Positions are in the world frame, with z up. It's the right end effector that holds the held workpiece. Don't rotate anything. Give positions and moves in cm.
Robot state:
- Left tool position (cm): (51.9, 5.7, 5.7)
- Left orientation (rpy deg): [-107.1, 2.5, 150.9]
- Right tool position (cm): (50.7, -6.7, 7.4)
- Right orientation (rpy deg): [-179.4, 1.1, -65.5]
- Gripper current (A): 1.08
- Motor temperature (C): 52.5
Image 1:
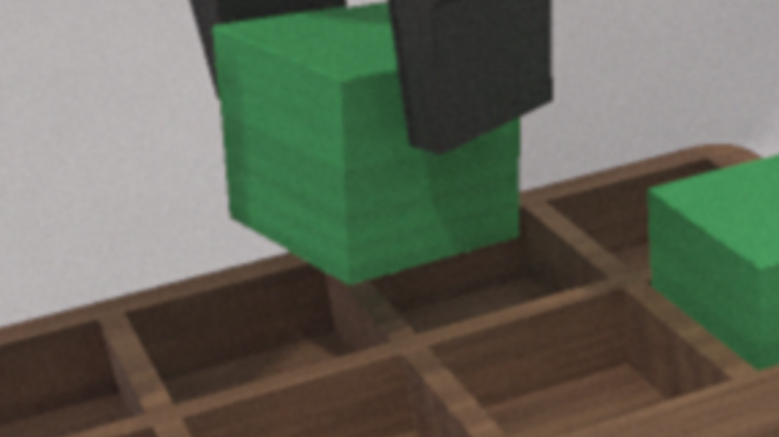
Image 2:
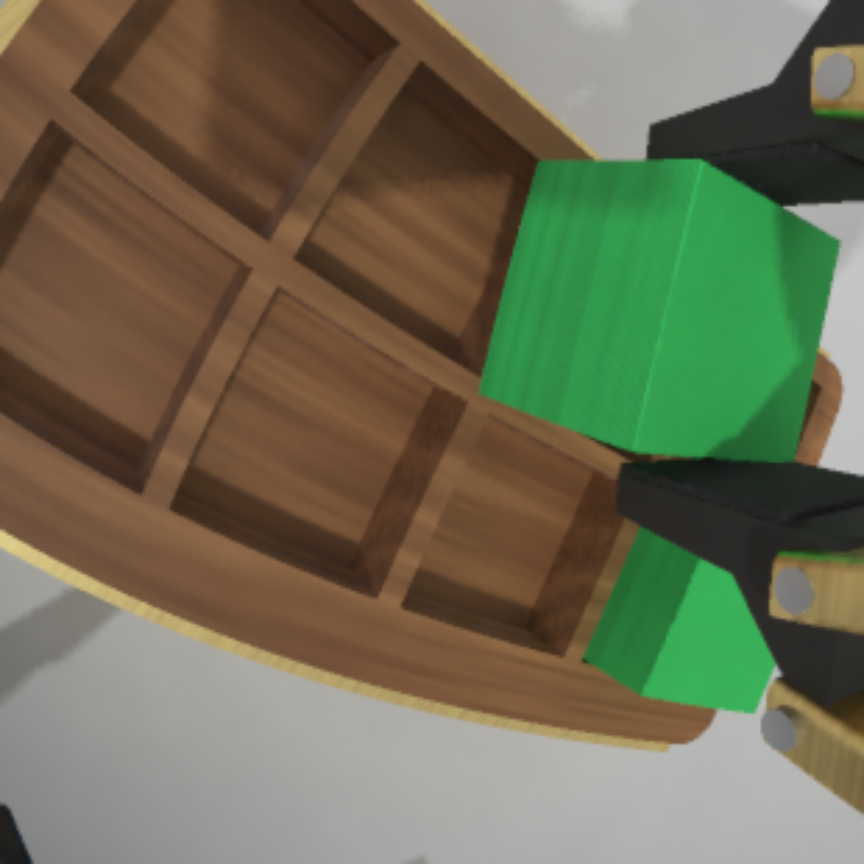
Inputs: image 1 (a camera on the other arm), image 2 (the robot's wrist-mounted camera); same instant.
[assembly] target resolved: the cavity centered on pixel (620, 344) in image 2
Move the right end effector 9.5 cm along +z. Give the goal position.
(50.7, -6.7, 16.9)
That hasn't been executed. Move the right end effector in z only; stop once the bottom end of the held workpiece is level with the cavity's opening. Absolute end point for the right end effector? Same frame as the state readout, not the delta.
(50.7, -6.7, 6.3)
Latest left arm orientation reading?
[-107.1, 2.5, 150.9]
